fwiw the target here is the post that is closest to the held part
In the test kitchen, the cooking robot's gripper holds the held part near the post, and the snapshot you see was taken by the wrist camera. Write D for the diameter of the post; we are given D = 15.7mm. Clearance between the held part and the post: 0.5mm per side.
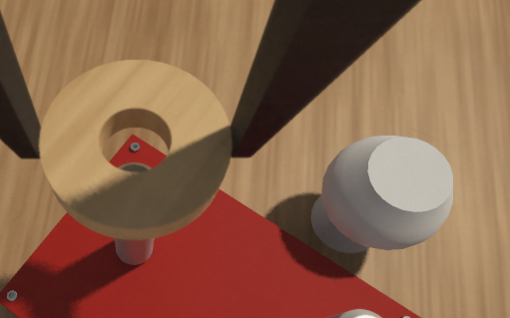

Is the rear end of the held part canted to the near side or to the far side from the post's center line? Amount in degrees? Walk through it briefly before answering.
Leading end at [135, 156]
10 mm back along its center line: [135, 129]
If it were straight, that would be at [135, 129]
The difference has a component of 0.1 px to the far side
At about 3.99 px/mm, that's 0.1 / 3.99 = 0.0 mm
Its rear end leans asin(0.0 / 10) = 0° that way
Final answer: 0 deg
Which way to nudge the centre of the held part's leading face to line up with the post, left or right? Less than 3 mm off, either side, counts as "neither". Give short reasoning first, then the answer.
Leading end at [135, 156], post at [133, 183]
Gap along the axis ≈ 12.1 mm
Pushed straight on, it lands at [135, 182]
Its miss has a component of 1.2 px right
Scale that way ≈ 3.56 px/mm
Offset = 1.2 / 3.56 = 0.3 mm
Final answer: neither
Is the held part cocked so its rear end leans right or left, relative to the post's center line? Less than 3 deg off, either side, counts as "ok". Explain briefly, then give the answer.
Leading end at [135, 156]
10 mm back along its center line: [135, 129]
If it were straight, that would be at [135, 129]
The difference has a component of 0.1 px right
At about 4.57 px/mm, that's 0.1 / 4.57 = 0.0 mm
Its rear end leans asin(0.0 / 10) = 0° that way
Final answer: ok
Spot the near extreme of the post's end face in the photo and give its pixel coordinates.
[133, 202]
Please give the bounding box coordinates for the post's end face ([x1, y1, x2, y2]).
[113, 164, 154, 202]
